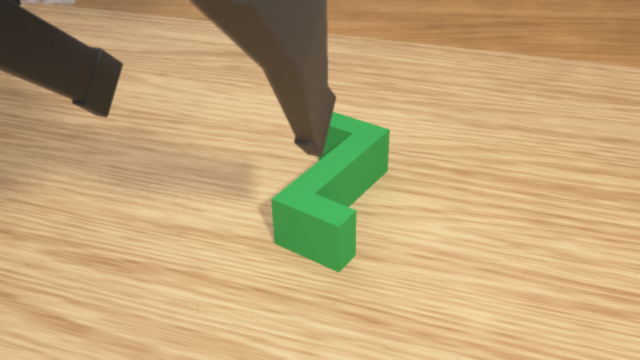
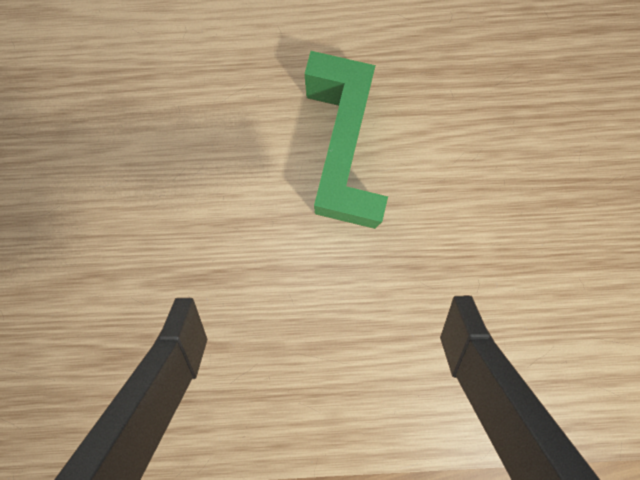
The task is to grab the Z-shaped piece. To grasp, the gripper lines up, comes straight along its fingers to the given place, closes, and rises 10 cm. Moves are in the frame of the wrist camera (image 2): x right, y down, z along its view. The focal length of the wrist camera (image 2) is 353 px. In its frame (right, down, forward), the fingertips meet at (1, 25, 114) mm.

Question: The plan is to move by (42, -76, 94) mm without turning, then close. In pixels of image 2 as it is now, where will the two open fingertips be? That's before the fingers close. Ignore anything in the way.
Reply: (325, 155) and (459, 153)

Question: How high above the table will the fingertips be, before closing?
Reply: 21 mm

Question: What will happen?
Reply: A finger hits the Z-shaped piece on the way in.

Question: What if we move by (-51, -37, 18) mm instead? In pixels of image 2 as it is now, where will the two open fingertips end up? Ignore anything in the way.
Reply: (81, 210) and (292, 208)

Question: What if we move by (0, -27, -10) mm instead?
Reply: (190, 235) and (457, 233)

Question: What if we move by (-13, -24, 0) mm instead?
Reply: (161, 244) and (405, 242)

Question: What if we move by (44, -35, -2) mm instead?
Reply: (336, 210) and (585, 207)

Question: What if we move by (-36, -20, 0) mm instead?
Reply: (90, 256) and (333, 254)

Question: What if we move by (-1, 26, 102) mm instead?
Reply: (256, 324) and (385, 323)

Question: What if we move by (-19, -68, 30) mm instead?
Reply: (179, 135) and (372, 133)
